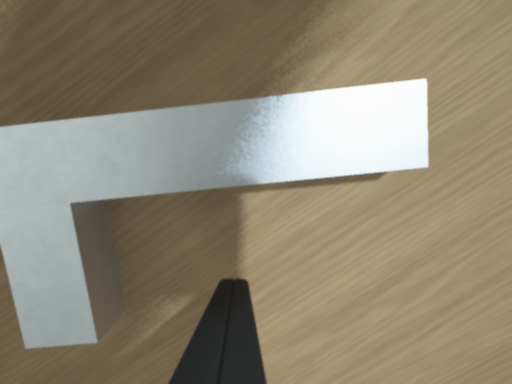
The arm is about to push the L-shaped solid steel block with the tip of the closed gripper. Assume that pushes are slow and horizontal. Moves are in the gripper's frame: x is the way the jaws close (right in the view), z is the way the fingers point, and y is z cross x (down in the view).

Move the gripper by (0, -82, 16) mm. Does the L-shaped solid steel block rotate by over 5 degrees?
Yes.

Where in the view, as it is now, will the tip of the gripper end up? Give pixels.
(233, 37)

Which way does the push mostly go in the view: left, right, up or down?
up

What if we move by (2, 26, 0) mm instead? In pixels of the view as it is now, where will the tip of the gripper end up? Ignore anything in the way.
(240, 339)

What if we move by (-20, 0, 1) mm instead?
(181, 280)

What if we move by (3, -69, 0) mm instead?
(240, 79)

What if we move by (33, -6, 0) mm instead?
(328, 270)
